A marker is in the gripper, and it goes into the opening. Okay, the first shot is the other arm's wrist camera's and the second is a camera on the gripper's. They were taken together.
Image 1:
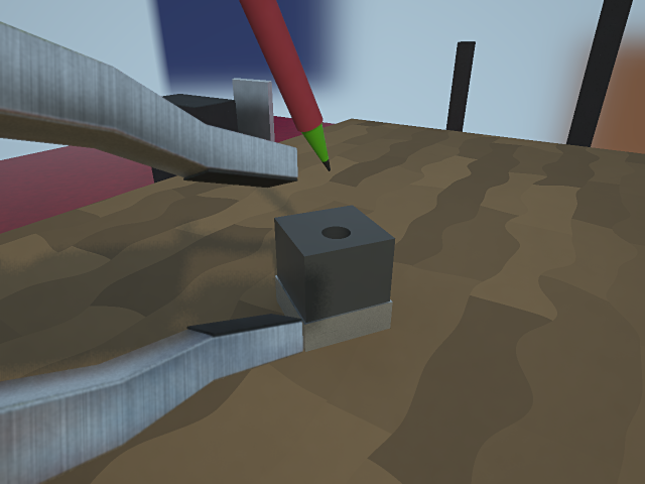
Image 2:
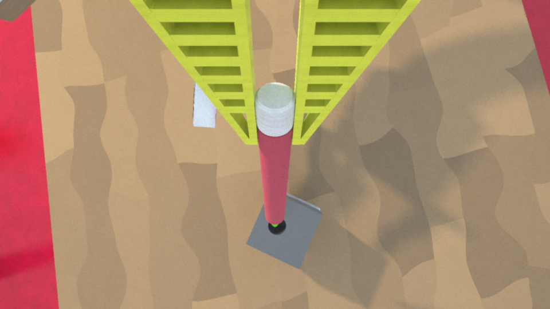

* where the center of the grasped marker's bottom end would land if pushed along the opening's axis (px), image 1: x=328, y=235
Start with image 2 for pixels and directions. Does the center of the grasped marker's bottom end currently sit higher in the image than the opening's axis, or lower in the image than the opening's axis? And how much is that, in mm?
higher, 5.2 mm
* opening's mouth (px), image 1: x=336, y=232
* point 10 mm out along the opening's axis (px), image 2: x=276, y=227
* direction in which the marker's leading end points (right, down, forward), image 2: [0.00, 0.51, 0.86]
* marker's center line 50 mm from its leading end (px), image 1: x=291, y=81
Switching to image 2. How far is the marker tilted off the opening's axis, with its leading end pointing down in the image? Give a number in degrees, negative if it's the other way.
26
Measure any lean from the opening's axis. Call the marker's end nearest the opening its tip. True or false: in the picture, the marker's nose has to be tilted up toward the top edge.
True
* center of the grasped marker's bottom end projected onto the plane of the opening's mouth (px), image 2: x=277, y=219
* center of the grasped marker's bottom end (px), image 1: x=329, y=170
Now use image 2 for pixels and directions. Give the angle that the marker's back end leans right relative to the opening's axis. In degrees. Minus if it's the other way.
4
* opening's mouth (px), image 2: x=277, y=225
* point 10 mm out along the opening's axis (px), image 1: x=336, y=216
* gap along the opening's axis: 37.4 mm
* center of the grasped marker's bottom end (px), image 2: x=275, y=226
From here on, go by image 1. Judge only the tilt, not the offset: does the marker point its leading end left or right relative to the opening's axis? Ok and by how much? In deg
right, 20°
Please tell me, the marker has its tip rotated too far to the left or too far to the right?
Too far to the right.
